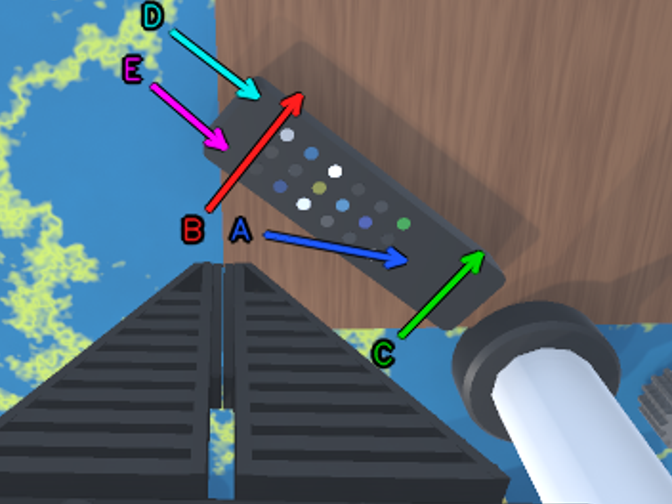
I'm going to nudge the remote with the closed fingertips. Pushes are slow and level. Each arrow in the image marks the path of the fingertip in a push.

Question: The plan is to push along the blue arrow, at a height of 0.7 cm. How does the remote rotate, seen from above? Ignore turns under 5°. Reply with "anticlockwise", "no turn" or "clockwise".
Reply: anticlockwise
